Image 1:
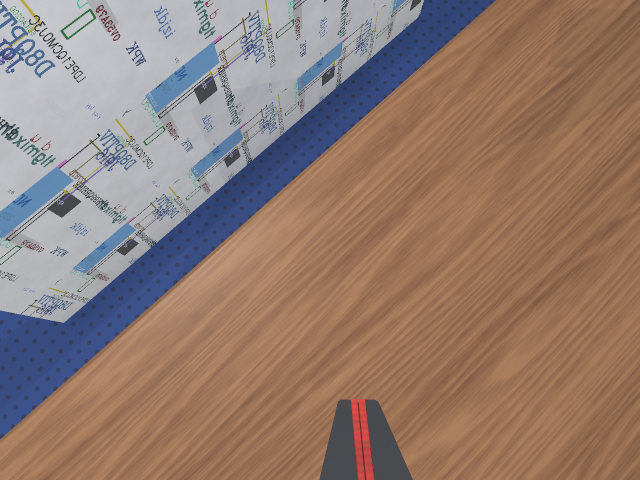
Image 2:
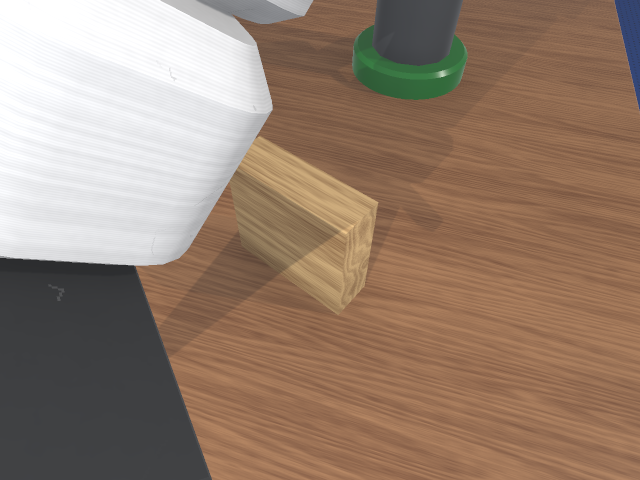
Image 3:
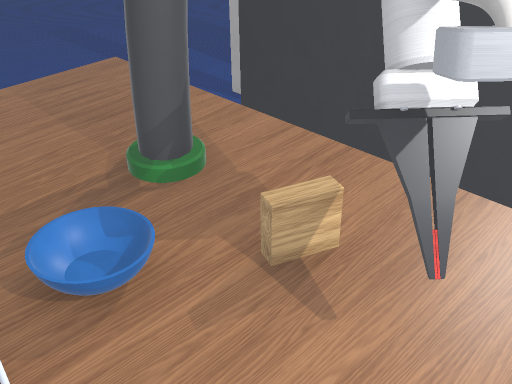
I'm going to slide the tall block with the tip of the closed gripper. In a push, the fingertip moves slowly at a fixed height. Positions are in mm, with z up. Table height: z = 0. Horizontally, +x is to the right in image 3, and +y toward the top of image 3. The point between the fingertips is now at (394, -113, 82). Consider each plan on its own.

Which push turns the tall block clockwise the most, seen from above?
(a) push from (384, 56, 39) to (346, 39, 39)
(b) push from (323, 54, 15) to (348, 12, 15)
(b)
